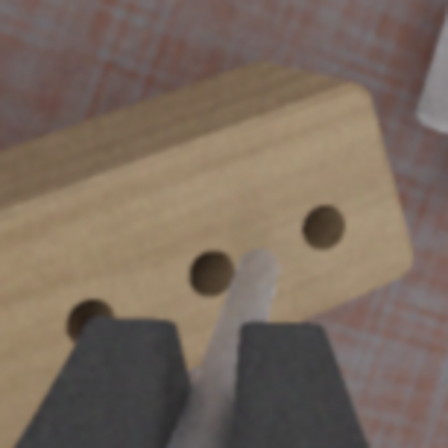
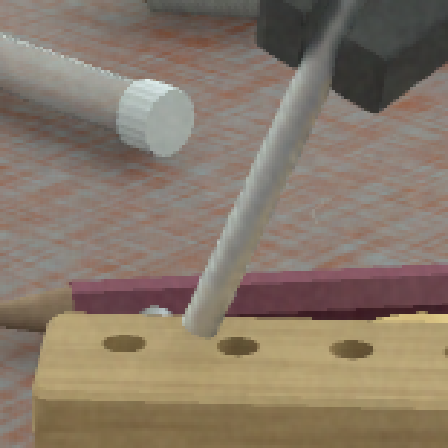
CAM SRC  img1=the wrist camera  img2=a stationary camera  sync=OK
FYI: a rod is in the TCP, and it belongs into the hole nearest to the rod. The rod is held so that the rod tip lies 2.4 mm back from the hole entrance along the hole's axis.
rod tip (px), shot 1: (259, 268)
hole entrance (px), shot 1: (211, 273)
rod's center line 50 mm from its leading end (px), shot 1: (205, 443)
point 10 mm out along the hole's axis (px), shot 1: (236, 296)
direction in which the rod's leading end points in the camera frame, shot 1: [0.03, -0.07, 1.00]
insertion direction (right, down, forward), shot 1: [-0.37, -0.07, 0.93]
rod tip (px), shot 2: (199, 326)
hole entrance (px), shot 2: (237, 346)
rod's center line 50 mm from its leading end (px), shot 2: (348, 6)
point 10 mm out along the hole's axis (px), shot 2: (238, 276)
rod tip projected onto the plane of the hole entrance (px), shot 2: (199, 343)
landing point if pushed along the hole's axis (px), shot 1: (252, 263)
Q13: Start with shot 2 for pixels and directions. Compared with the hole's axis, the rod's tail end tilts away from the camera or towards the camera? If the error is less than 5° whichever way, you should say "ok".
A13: towards
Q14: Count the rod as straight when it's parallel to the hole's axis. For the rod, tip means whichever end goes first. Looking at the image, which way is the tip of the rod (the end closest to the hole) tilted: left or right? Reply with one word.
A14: left
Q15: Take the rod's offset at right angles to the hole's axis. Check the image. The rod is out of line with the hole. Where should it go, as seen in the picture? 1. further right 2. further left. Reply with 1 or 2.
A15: 1
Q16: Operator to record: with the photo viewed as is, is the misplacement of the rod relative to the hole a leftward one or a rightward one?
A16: Leftward
